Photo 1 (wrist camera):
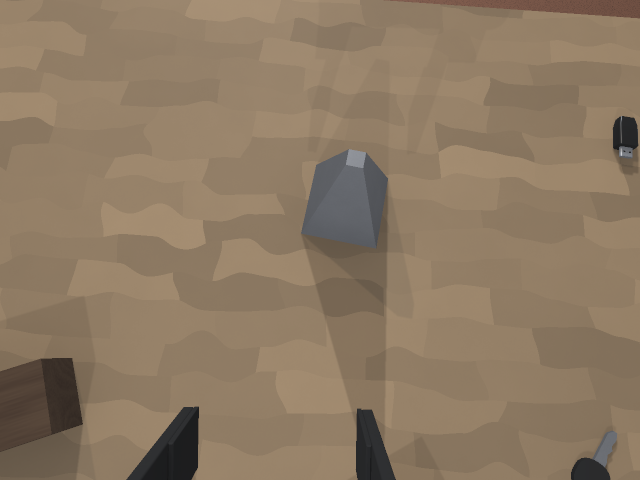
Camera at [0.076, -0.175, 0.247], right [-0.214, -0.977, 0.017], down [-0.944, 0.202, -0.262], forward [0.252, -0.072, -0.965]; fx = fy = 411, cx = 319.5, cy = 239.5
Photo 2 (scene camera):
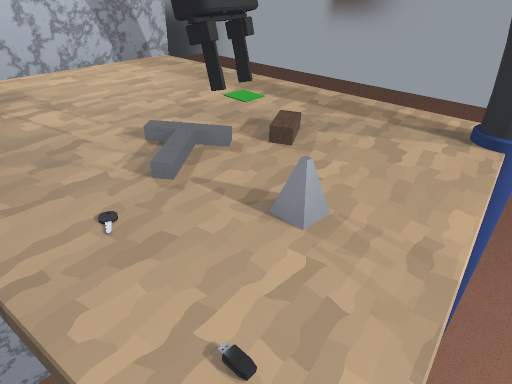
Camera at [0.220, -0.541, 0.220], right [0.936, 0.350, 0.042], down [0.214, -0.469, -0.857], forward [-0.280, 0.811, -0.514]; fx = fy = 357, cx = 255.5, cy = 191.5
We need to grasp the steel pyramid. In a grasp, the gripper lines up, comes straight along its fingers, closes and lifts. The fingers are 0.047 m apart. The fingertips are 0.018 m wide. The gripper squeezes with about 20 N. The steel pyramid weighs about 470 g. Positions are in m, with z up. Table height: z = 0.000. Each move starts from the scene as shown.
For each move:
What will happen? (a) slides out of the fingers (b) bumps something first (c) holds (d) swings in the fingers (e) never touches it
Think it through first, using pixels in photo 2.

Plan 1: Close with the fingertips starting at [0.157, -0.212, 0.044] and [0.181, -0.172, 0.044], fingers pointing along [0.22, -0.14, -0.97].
Open fingertips: [302, 175] and [332, 164]
Their height above the table: 0.044 m
Way in: a finger hits the steel pyramid at [303, 156].
Answer: b

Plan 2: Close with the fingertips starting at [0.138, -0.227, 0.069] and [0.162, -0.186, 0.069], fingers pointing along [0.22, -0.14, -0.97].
Open fingertips: [282, 155] and [315, 145]
Their height above the table: 0.069 m
Way in: clear.
Between the pads: nothing. They close 0.005 m short of it.
Answer: e
